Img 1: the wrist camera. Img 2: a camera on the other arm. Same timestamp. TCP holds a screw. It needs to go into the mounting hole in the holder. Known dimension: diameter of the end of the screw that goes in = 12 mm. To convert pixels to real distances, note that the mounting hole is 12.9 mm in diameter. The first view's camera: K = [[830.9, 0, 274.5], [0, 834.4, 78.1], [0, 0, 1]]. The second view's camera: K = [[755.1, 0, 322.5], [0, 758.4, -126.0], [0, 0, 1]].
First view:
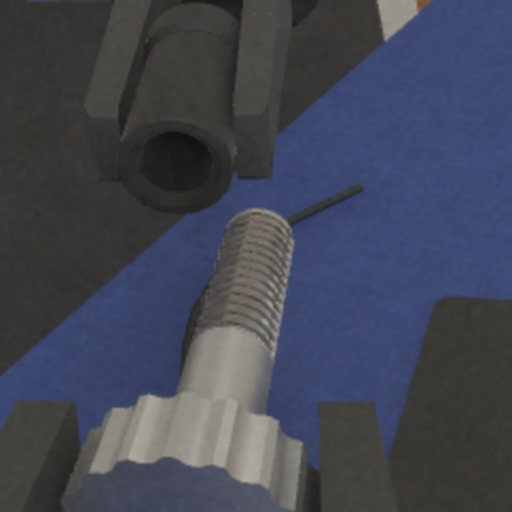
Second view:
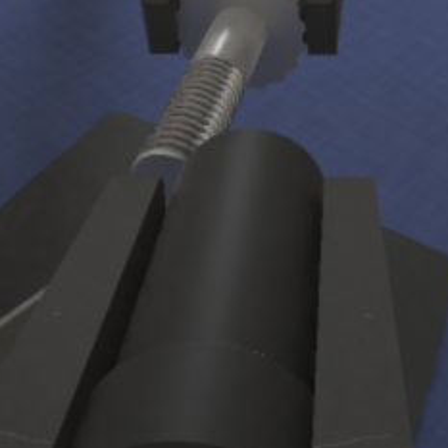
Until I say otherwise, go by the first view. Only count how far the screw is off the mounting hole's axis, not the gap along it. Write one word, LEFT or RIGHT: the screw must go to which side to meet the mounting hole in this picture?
LEFT
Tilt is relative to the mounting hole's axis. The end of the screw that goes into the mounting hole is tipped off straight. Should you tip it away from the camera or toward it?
toward
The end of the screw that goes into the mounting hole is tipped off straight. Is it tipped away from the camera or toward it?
away
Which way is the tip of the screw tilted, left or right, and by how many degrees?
Right, 7 degrees
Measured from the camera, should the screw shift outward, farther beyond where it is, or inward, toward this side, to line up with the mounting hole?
Inward
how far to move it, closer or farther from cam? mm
closer, 4.0 mm
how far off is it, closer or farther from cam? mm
farther, 4.0 mm
